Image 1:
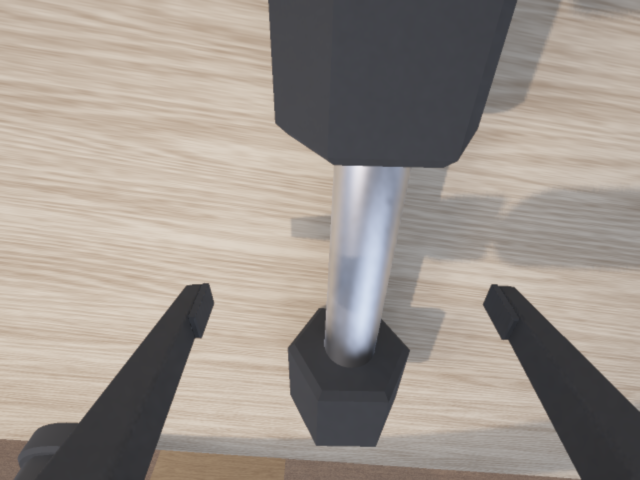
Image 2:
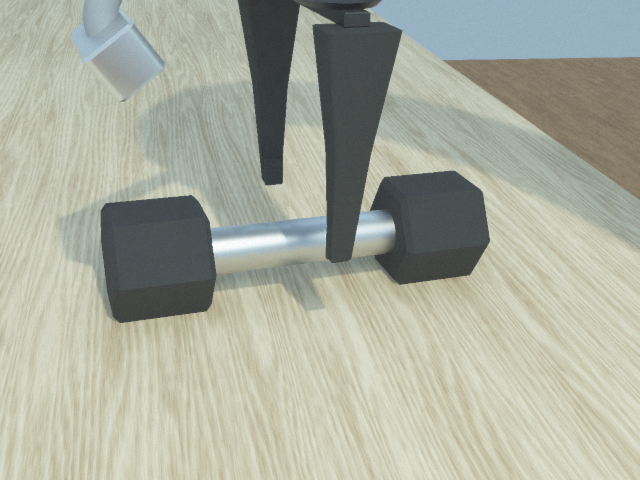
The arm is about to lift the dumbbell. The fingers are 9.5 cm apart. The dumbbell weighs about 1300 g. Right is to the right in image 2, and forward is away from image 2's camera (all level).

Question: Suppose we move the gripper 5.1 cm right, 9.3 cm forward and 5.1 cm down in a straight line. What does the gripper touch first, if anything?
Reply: The dumbbell
